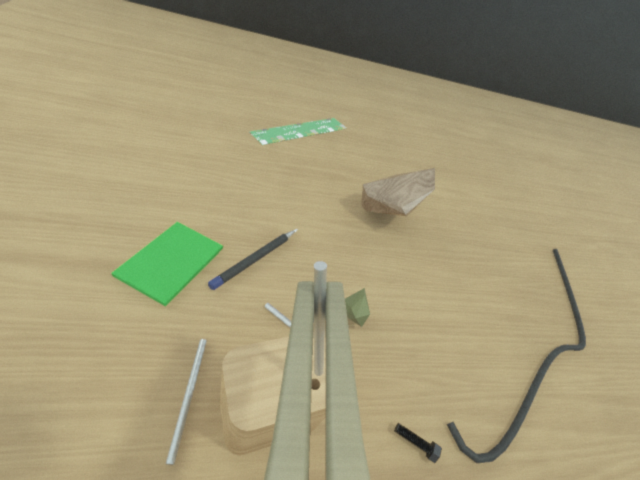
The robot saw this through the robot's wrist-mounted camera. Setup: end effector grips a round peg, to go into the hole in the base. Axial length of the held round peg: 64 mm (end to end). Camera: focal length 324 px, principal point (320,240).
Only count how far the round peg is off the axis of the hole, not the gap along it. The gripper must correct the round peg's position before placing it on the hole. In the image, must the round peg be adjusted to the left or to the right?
To the right
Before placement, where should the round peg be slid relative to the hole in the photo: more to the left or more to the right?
It should be slid more to the right.
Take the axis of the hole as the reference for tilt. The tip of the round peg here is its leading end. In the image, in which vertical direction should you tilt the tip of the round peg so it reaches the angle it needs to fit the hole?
Up
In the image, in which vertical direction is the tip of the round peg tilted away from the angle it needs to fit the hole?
Down
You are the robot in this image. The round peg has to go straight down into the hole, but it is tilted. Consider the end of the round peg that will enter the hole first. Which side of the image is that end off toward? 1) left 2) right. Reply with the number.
2
